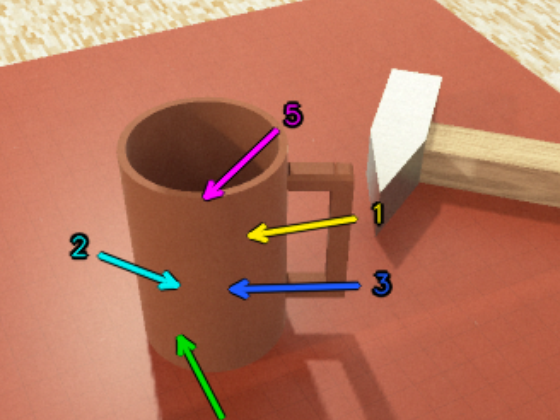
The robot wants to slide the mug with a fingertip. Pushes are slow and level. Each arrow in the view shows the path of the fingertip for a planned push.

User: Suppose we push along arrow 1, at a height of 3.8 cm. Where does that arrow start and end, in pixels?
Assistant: From [354, 218] to [251, 235]

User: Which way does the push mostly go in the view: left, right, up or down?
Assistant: left

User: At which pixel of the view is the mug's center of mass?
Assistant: [225, 247]

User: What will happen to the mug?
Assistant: It slides, and turns counterclockwise by about 10° (seen from above).
